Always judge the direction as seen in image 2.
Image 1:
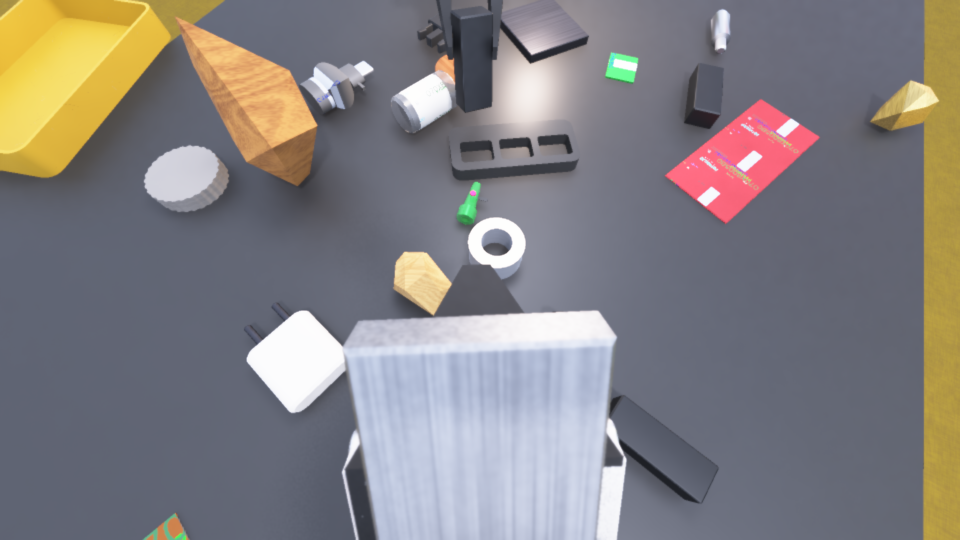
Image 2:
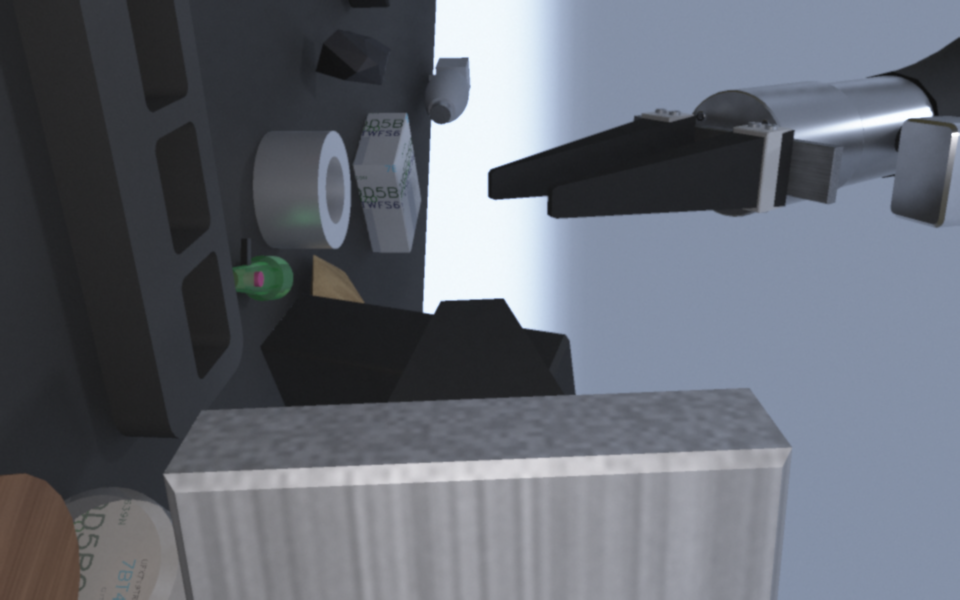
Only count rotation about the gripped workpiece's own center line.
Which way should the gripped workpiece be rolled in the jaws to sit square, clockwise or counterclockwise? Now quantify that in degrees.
Clockwise, 21°
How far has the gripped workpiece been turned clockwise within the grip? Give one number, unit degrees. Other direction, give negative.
-21
